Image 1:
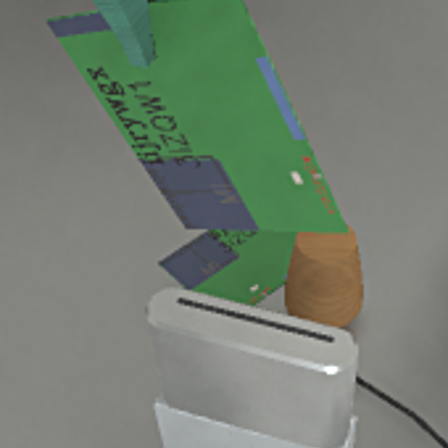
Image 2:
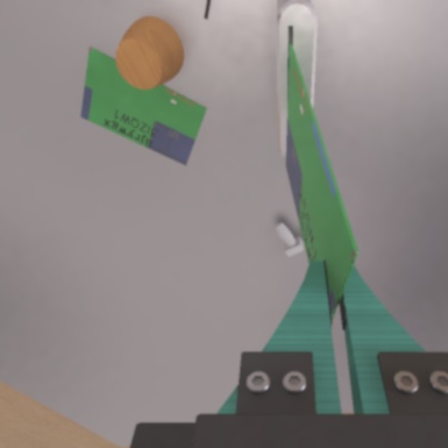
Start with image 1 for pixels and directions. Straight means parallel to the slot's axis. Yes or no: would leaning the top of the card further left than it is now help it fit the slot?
no

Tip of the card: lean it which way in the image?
Left

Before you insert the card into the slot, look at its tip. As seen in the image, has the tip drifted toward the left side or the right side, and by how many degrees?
The right side, 19 degrees

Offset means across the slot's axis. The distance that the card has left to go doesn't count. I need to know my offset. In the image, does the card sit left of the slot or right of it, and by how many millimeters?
Right of it, 4.4 mm

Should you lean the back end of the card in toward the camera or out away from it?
away

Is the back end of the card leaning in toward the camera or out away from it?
toward

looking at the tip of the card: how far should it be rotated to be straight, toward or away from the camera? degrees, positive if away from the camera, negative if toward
-3°
